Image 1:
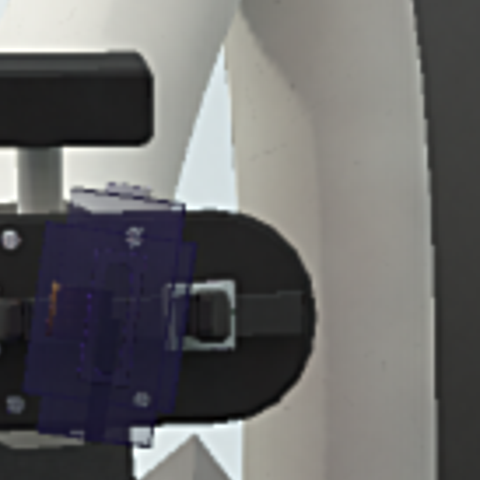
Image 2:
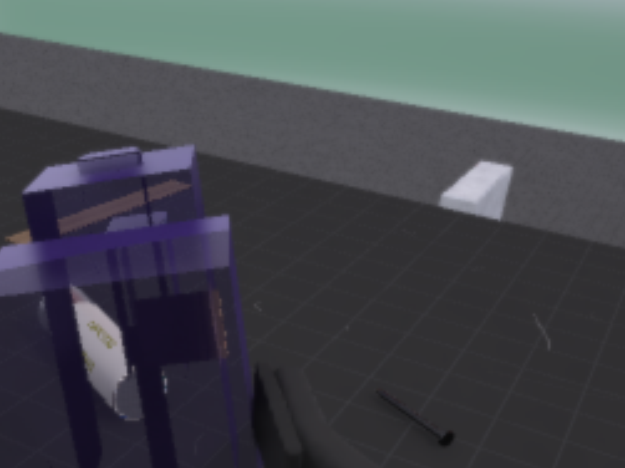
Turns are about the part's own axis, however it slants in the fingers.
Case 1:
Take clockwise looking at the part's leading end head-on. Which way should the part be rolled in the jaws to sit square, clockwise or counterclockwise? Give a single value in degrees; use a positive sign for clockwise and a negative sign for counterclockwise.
-10
